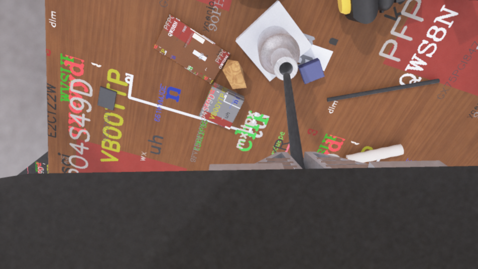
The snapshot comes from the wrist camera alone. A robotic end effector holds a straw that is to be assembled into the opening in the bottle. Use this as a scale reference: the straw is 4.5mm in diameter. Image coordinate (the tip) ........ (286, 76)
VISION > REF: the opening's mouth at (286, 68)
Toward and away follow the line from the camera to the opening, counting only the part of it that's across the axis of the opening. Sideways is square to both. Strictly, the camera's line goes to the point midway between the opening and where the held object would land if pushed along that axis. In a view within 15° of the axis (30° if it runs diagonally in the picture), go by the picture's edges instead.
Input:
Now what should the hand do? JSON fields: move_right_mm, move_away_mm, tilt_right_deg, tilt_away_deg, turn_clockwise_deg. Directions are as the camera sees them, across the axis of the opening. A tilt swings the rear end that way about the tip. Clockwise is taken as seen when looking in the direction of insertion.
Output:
{"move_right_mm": 1.5, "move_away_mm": -2.7, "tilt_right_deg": 6, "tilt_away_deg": -2, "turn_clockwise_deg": 0}
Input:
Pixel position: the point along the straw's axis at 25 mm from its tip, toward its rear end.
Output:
(288, 91)
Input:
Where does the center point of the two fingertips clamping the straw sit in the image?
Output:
(294, 164)
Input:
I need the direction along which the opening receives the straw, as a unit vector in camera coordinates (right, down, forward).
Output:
[0.04, -0.46, 0.89]
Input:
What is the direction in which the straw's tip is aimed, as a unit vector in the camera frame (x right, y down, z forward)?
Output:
[0.10, -0.53, 0.84]
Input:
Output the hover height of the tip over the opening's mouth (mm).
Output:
6.0
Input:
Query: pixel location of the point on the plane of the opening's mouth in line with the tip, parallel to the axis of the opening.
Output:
(285, 73)
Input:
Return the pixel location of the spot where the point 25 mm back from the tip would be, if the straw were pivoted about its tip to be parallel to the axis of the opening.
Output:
(292, 88)
